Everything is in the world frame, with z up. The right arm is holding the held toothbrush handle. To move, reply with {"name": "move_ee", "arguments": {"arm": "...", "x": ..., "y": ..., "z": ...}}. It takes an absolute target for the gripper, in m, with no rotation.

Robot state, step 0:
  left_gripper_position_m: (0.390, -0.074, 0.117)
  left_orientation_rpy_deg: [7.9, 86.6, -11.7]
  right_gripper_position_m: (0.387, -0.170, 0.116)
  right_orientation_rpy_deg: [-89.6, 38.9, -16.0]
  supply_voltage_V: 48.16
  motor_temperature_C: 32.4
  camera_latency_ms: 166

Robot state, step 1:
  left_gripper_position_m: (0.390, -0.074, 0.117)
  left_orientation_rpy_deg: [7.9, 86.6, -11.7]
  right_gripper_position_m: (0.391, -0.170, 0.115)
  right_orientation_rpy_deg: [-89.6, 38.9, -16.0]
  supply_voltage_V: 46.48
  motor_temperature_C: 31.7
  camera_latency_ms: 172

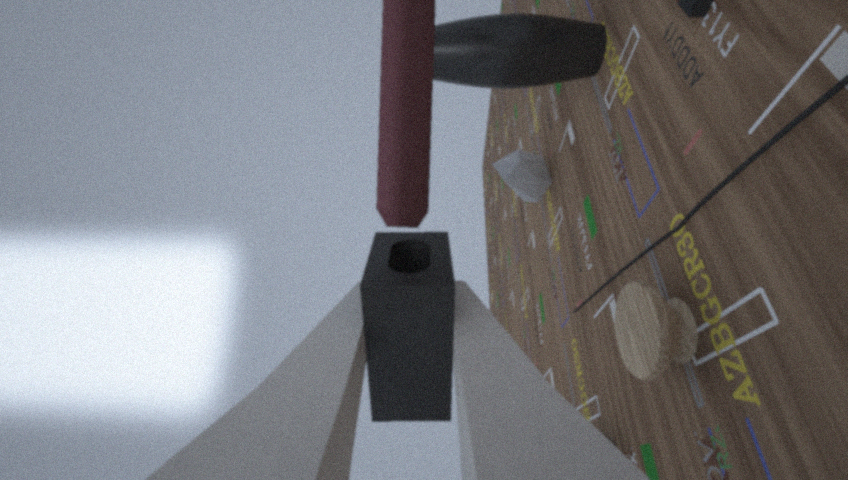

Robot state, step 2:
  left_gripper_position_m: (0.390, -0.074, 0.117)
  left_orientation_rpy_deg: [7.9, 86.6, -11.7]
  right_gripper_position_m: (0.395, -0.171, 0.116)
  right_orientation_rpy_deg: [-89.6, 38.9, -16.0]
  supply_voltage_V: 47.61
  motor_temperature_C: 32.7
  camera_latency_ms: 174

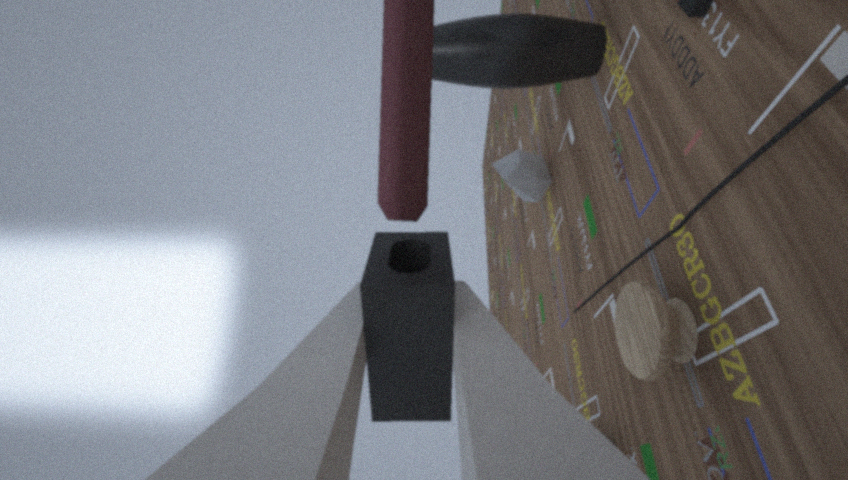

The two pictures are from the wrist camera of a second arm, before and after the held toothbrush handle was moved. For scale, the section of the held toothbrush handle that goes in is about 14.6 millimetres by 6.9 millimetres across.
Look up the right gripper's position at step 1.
(0.391, -0.170, 0.115)
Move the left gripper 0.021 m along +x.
{"name": "move_ee", "arguments": {"arm": "left", "x": 0.411, "y": -0.074, "z": 0.117}}
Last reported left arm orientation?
[7.9, 86.6, -11.7]
